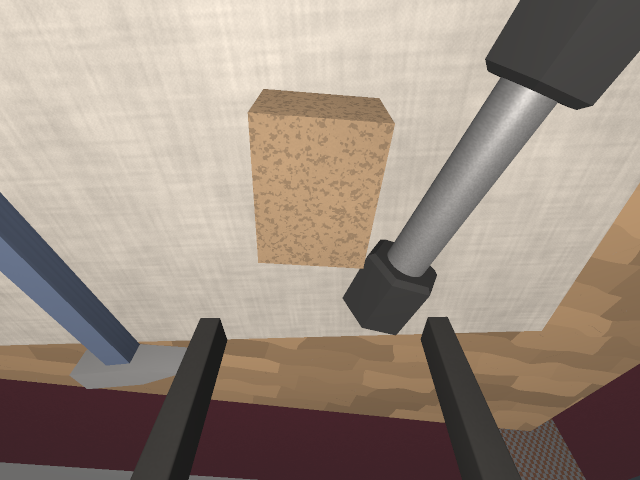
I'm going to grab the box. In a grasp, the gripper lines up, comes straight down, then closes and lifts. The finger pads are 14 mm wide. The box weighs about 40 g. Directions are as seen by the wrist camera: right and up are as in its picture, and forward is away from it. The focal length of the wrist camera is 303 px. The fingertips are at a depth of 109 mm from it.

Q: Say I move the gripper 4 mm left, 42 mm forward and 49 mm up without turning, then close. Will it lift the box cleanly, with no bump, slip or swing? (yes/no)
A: yes
